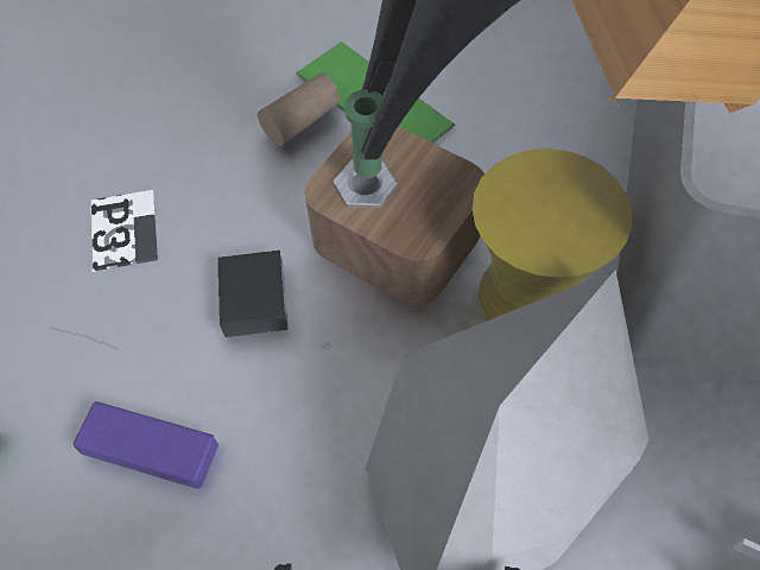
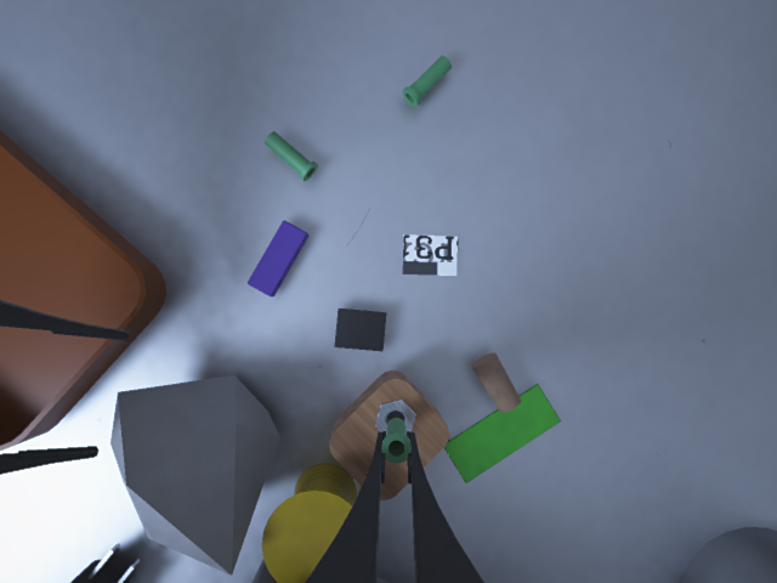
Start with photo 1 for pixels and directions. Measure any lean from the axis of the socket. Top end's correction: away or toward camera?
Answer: away
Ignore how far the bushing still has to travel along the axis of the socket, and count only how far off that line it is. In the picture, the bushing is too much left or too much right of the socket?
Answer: Too much right
